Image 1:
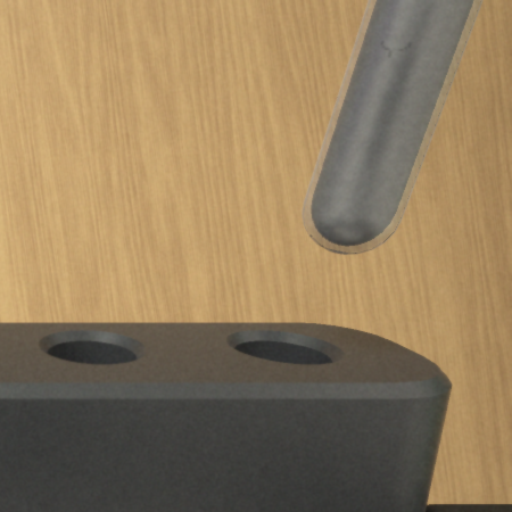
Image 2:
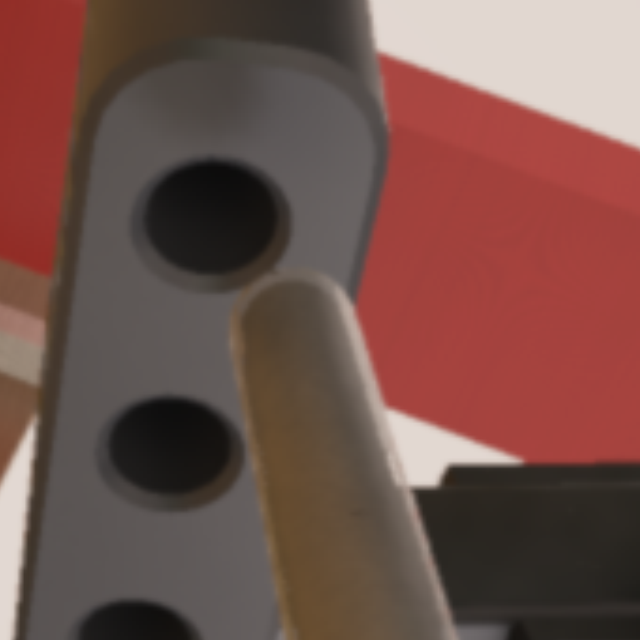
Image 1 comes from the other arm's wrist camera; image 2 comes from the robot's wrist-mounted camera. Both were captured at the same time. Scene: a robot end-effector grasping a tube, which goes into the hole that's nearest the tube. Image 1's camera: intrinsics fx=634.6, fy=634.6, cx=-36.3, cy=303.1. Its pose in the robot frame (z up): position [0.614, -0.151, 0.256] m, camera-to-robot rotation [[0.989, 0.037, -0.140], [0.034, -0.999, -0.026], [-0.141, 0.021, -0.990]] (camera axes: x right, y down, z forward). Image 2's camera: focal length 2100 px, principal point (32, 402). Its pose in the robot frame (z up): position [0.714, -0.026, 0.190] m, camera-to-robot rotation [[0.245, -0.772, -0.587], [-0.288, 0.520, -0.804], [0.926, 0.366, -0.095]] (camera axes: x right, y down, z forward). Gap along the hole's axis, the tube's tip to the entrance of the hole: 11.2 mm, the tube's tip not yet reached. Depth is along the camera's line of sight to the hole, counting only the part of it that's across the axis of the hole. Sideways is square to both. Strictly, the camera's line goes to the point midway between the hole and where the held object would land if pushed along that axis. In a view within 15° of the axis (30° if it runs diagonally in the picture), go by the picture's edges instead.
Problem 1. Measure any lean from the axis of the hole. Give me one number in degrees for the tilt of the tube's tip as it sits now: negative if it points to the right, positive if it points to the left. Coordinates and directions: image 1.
+9°
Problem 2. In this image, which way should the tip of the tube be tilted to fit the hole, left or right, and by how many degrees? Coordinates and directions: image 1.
Right, 9 degrees
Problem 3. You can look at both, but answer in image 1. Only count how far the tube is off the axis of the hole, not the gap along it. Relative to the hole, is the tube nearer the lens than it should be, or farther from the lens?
Nearer
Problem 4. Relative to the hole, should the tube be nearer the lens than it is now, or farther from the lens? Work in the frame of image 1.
Farther
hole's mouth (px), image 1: (283, 346)
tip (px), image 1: (336, 252)
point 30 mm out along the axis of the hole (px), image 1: (323, 51)
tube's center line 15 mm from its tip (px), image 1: (392, 91)
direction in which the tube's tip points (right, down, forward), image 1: [-0.16, 0.94, 0.30]
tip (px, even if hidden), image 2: (286, 304)
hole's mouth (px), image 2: (210, 226)
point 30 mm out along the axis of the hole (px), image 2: (213, 489)
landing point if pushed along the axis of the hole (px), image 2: (280, 217)
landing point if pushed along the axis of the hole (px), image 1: (320, 361)
